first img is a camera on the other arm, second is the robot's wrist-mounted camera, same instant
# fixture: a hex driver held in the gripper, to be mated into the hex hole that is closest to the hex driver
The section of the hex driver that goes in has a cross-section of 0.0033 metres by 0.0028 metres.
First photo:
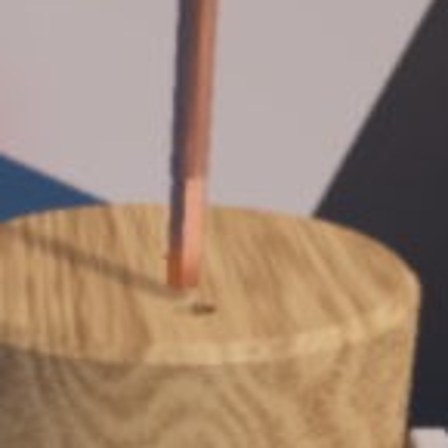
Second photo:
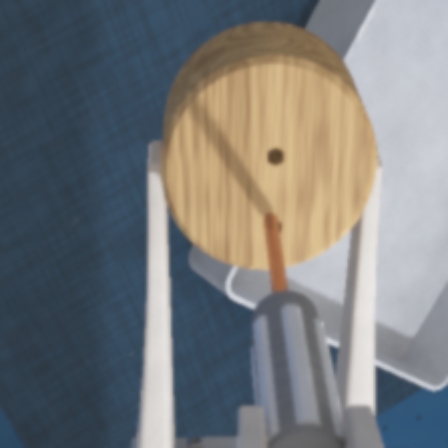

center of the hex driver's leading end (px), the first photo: (183,284)
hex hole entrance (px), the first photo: (194,308)
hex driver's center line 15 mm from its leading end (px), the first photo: (191,116)
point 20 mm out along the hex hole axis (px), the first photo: (205,77)
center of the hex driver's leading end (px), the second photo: (270,218)
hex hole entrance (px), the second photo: (273,227)
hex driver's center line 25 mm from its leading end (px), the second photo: (276,266)
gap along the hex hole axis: 1.3 mm
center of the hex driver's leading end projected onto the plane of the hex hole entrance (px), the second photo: (269,216)
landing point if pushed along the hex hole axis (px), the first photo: (182,299)

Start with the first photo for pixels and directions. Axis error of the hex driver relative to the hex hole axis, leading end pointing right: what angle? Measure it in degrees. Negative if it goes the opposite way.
0

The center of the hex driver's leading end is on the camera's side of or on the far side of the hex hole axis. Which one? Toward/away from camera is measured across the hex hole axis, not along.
far side

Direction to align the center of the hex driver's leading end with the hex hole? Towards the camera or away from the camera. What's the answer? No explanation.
towards

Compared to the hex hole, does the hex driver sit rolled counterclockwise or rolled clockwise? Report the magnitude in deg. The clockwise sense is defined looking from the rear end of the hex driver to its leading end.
Unclear from this view: probably between 21 degrees clockwise and 12 degrees counterclockwise. I'd look again from closer, or from another side.
